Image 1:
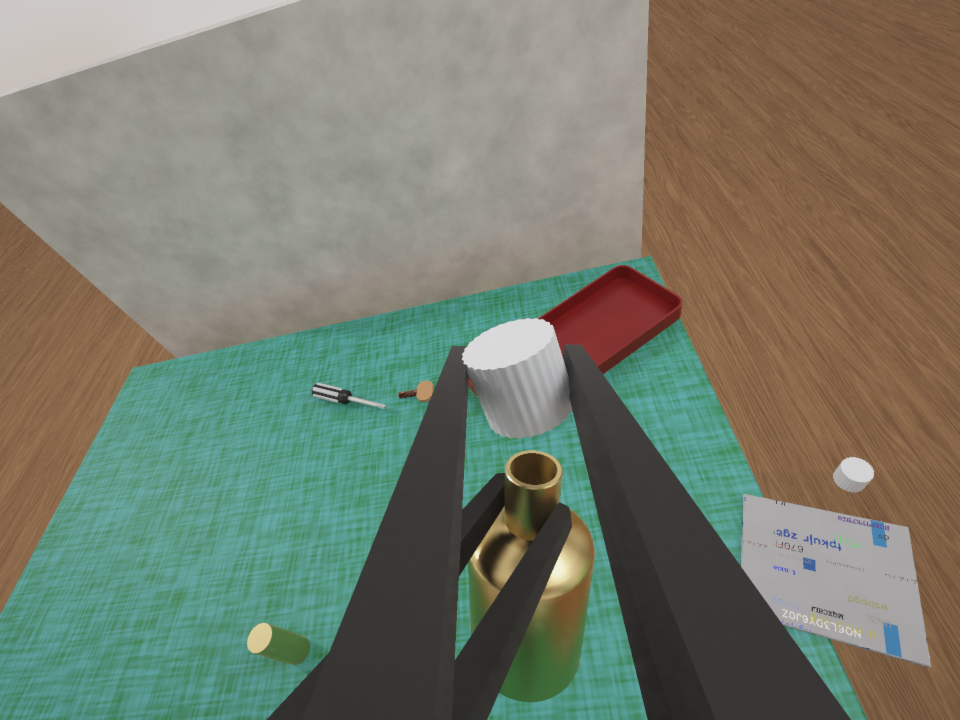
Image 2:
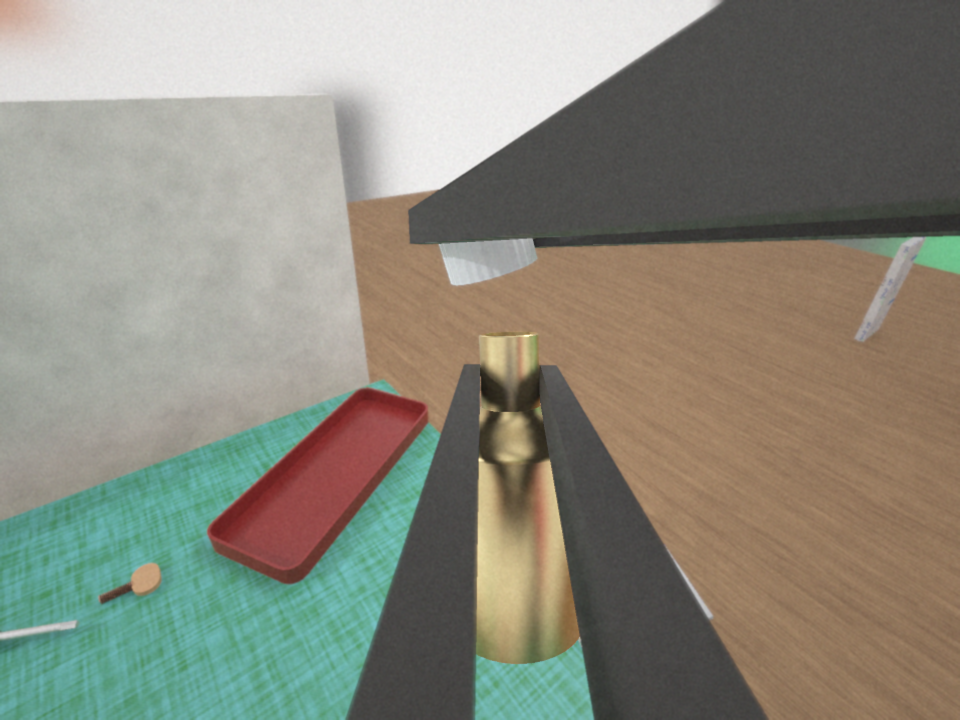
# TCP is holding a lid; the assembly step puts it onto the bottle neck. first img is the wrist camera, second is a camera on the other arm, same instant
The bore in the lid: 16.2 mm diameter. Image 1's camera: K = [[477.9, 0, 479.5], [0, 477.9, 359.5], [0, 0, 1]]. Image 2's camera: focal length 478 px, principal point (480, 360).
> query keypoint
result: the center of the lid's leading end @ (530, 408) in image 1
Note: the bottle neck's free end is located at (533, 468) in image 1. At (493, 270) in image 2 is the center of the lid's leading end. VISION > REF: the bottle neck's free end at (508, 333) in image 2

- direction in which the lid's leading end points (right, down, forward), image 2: [0.28, 0.91, 0.31]
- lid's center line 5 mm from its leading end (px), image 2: (488, 250)
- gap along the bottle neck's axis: 15 mm
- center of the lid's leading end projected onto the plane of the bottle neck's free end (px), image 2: (495, 333)
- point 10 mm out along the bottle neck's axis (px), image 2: (507, 292)
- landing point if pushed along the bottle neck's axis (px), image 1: (529, 457)
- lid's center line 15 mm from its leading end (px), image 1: (512, 357)

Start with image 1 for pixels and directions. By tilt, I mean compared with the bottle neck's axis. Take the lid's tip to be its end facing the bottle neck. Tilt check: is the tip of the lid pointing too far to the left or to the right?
right

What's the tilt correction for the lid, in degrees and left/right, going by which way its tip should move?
18° left
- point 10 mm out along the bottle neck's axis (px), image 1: (535, 436)
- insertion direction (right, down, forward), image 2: [0.03, 0.99, 0.13]

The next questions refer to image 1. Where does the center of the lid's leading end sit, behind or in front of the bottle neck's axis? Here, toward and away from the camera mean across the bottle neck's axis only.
behind

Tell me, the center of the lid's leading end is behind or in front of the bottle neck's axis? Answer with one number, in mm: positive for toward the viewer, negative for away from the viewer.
-4

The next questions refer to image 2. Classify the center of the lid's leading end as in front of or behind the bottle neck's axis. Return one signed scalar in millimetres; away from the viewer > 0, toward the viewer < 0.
+3
